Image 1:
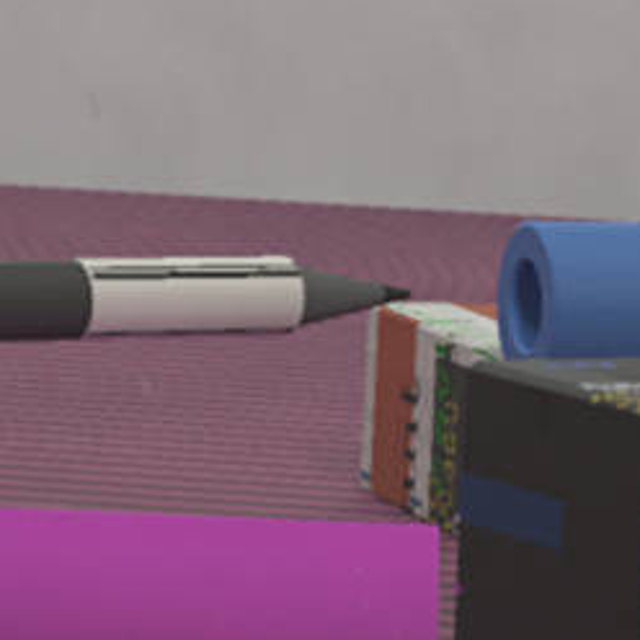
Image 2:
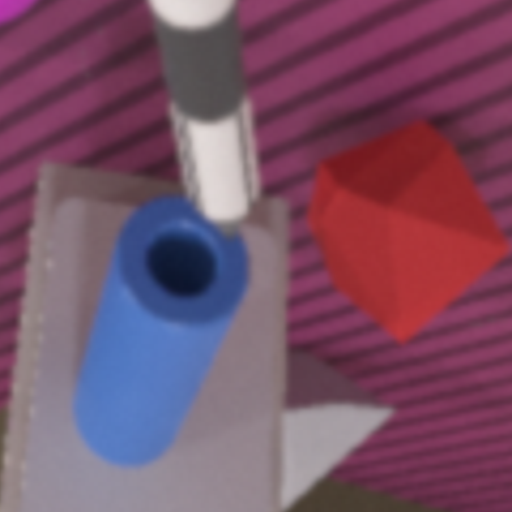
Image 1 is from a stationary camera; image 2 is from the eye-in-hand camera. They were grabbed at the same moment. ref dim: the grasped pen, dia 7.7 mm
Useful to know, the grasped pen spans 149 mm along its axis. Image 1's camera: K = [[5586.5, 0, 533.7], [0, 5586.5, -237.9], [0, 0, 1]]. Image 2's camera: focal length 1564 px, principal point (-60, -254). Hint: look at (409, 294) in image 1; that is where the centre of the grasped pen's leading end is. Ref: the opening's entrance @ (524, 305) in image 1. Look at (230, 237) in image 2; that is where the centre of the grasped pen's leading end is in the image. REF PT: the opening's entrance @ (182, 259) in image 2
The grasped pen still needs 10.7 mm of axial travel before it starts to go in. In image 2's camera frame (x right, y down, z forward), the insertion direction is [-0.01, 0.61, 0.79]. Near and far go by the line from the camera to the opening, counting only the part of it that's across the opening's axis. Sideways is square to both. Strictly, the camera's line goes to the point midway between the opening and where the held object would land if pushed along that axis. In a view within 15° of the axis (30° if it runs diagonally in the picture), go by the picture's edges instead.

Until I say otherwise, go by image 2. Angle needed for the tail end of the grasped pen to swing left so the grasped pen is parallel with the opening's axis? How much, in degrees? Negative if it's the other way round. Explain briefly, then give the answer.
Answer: Leading end at (230, 237)
30 mm back along its center line: (213, 123)
If it were straight, that would be at (277, 130)
The difference has a component of 61.9 px left
At about 10.11 px/mm, that's 61.9 / 10.11 = 6.1 mm
Its tail end leans asin(6.1 / 30) = 12° that way, so its leading end points right
Answer: -12
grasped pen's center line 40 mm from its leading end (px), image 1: (53, 300)
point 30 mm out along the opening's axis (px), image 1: (236, 303)
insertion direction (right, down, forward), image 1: [0.93, 0.04, 0.36]
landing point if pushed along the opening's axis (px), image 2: (217, 269)
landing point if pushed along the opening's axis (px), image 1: (510, 295)

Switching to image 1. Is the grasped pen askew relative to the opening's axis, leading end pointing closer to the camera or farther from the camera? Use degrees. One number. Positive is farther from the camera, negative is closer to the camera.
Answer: 12

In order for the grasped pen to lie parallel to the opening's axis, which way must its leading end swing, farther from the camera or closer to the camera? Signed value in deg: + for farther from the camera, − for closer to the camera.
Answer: -12
